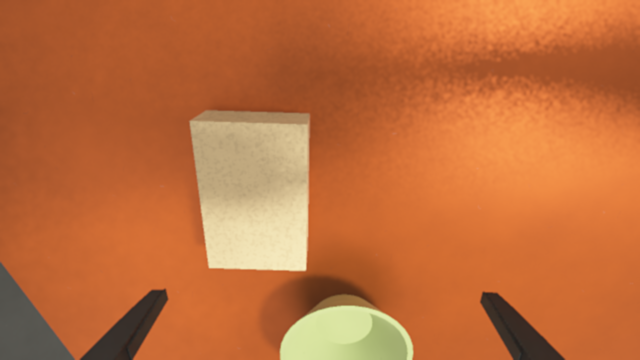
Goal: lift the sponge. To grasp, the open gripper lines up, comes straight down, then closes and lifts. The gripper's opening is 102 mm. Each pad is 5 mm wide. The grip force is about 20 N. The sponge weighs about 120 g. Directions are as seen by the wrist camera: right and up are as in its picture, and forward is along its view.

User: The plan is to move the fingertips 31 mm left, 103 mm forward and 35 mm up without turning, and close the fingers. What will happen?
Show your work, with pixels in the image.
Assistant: Open fingertips: (193, 184) and (353, 184)
Their height above the table: 2 mm
Way in: clear.
The fingers overlap it by 24 mm from their tips.
Width at the pads: 60 mm
Once gripped, the pads press on it head-on.
Weight: about 120 g
Center of mass: (257, 193), 1 mm horizontally from the middle of where it's gripped
The pads can hold that.
Answer: It's held firmly, and lifts cleanly.
